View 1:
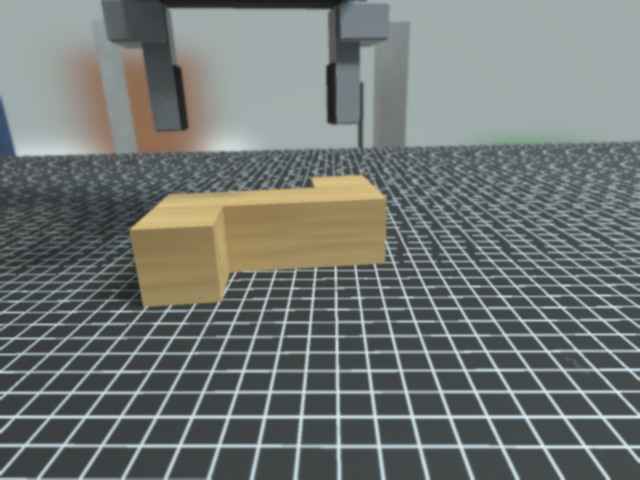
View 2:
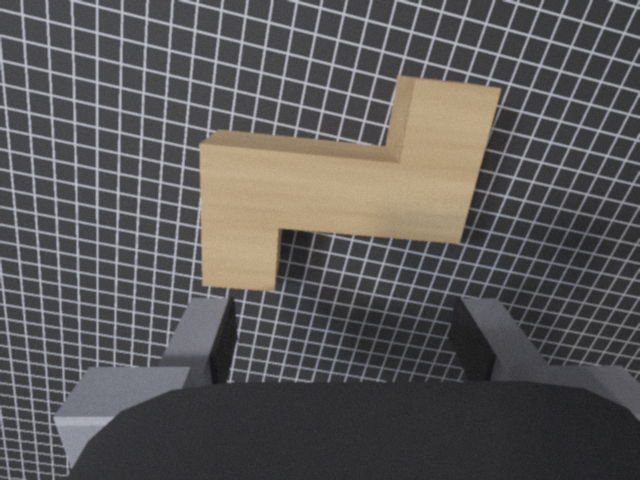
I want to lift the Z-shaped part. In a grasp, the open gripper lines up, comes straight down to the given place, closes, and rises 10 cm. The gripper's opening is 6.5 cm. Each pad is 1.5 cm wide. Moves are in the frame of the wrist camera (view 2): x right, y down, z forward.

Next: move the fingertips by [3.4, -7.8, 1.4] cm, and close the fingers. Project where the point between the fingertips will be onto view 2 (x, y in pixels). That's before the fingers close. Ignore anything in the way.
[443, 78]

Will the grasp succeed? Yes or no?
Yes

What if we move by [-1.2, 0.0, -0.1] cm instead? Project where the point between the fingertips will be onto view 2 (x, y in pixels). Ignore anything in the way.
[303, 318]

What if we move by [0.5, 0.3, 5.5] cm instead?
[347, 299]

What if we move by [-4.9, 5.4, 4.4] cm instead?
[219, 426]

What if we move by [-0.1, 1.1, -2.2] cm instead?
[347, 378]
